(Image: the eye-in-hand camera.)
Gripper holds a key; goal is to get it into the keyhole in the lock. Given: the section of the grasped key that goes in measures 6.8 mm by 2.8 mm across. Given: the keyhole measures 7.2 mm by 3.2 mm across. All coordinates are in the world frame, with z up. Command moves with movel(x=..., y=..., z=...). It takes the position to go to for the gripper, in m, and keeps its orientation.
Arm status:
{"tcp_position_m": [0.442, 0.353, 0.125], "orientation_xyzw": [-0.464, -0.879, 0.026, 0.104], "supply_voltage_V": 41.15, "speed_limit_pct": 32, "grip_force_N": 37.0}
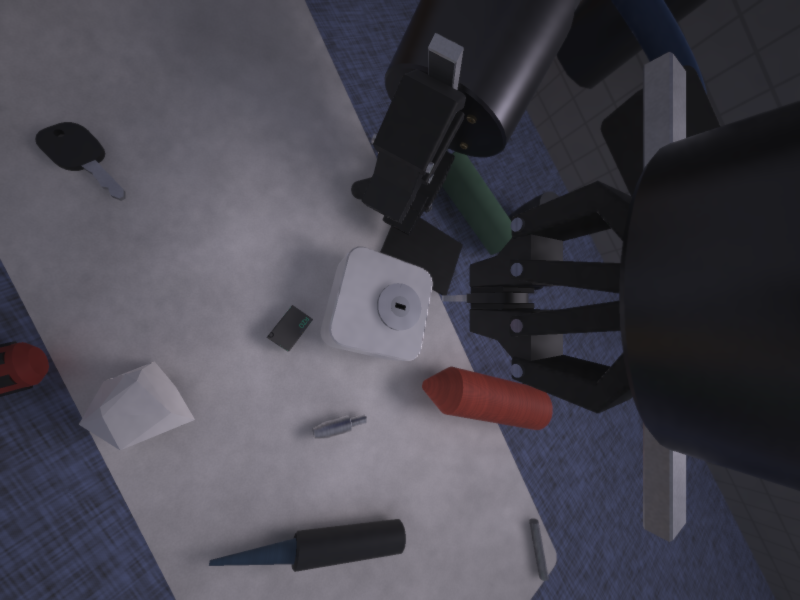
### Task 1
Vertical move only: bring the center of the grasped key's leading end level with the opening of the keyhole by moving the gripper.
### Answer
movel(x=0.442, y=0.353, z=0.083)
